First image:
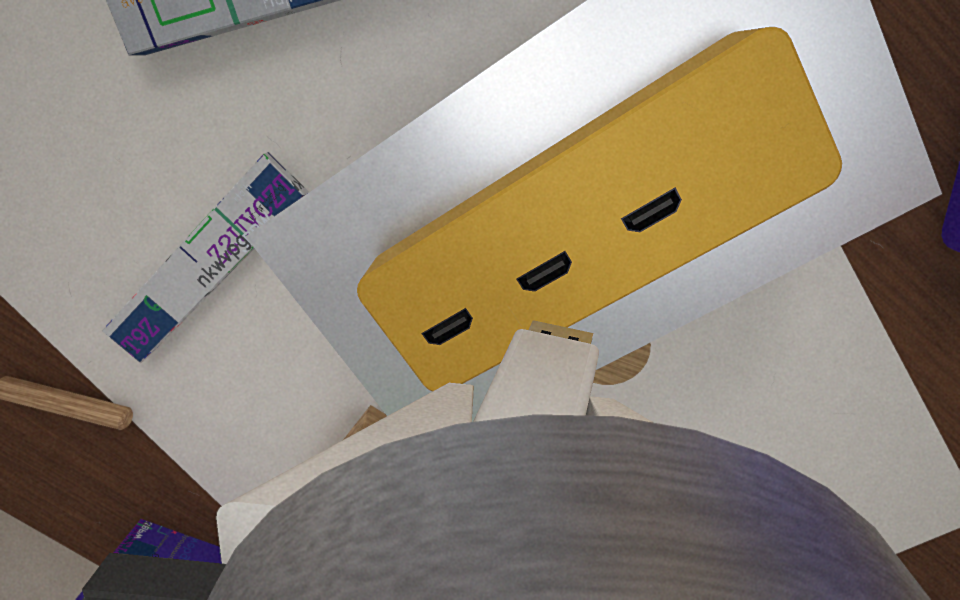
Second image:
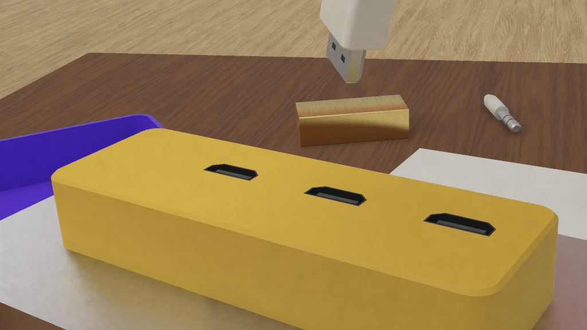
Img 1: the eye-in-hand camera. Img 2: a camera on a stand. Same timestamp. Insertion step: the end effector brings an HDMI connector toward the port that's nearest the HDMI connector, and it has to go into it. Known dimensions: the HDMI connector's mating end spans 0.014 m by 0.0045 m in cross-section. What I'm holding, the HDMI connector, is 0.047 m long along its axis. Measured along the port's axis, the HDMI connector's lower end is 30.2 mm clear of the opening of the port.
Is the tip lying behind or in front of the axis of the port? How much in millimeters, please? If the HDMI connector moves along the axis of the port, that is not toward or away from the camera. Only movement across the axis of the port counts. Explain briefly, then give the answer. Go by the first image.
The first image: tip at (561, 334), port at (545, 273)
The second image: tip at (344, 68), port at (337, 195)
Let g be the gap along the axis, d the offset away from the first image's camera, and s the offset to the right in the first image
s ≈ 1.3 mm
In the first image it looks 14.3 mm out along the axis: 0.33 g + 0.94 d - 0.01 s = 14.3
In the second image it looks 29.0 mm out along the axis: 0.91 g + 0.25 d + 0.34 s = 29.0
Solving: g = 30.1 mm, d = 4.7 mm
Answer: 4.7 mm behind
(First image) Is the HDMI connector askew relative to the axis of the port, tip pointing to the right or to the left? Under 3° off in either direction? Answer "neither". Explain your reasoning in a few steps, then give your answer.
Tip at (561, 334)
20 mm back along its center line: (544, 384)
If it were straight, that would be at (569, 377)
The difference has a component of 25.8 px to the left
At about 5.04 px/mm, that's 25.8 / 5.04 = 5.1 mm
Its tail end leans asin(5.1 / 20) = 15° that way, so its tip points to the right
Answer: right
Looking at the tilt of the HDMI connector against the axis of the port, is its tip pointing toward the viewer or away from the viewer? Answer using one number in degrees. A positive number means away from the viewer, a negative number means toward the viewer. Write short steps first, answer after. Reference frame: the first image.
Tip at (561, 334)
20 mm back along its center line: (544, 384)
If it were straight, that would be at (569, 377)
The difference has a component of 5.2 px away from the viewer
At about 4.4 px/mm, that's 5.2 / 4.4 = 1.2 mm
Its tail end leans asin(1.2 / 20) = 3° that way, so its tip points toward the viewer
Answer: -3
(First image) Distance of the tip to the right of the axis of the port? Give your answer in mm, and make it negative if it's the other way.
+1.3
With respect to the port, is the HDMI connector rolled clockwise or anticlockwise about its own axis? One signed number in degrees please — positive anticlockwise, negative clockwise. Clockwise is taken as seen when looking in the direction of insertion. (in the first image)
-38
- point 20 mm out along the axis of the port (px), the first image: (550, 300)
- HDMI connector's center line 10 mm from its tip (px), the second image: (351, 29)
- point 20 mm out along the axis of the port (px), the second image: (333, 116)
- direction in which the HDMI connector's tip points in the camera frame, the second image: [-0.14, 0.83, 0.54]
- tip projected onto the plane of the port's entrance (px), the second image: (348, 188)
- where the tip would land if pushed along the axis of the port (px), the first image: (553, 287)
